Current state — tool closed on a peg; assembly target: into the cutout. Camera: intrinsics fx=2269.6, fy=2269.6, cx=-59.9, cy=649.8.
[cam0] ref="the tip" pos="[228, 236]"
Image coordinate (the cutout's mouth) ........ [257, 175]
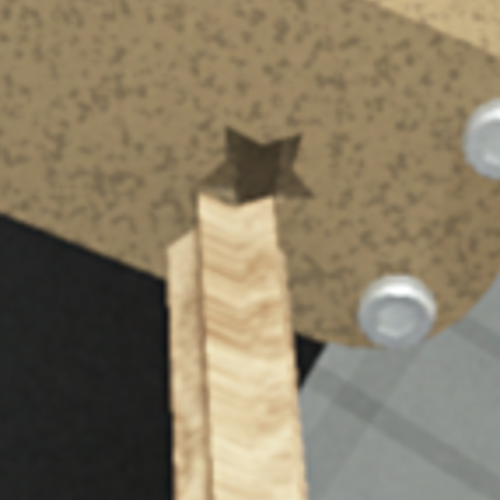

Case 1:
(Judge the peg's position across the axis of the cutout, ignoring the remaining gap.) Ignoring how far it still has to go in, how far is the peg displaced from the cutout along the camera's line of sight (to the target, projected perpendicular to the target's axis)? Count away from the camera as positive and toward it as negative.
+3.4 mm

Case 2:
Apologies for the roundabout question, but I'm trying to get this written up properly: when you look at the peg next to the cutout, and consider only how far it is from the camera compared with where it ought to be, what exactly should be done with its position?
Move it closer to the camera
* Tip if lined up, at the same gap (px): [253, 200]

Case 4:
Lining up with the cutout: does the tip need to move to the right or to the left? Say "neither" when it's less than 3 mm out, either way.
neither
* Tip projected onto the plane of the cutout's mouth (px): [232, 211]
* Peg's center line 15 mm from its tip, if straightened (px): [211, 352]
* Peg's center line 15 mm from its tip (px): [236, 361]

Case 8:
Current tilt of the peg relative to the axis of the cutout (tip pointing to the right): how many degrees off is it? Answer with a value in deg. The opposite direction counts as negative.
-7

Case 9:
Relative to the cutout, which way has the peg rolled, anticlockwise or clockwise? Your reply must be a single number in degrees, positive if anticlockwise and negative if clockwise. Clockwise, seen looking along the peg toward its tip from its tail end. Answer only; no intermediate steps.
-1

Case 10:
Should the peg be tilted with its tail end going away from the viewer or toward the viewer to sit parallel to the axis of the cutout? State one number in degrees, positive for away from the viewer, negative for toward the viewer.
-2

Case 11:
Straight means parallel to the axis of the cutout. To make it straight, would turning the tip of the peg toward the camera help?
No
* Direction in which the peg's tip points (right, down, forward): [0.05, -0.72, 0.69]
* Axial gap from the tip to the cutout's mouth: 3.6 mm
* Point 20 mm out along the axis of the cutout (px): [236, 327]
